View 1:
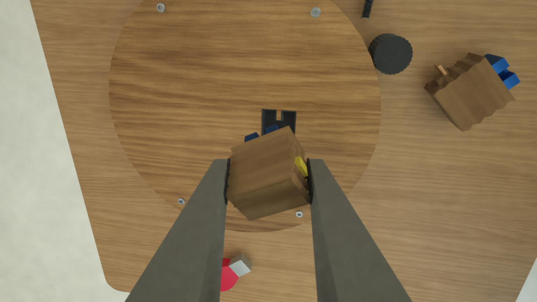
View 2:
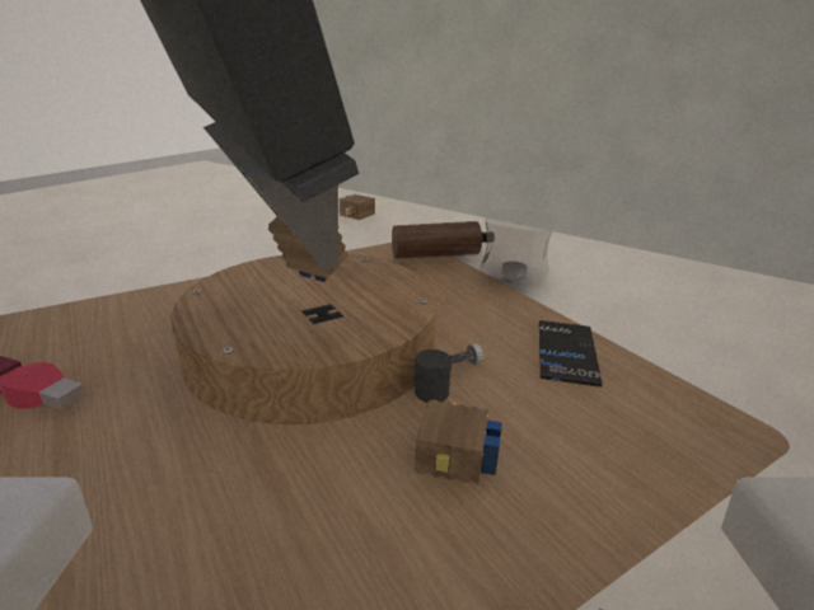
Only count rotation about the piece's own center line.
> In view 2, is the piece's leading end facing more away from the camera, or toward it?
away

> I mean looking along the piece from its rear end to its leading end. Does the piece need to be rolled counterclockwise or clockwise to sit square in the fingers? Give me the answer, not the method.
clockwise

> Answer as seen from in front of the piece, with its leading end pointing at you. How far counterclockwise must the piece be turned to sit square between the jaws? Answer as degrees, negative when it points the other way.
27
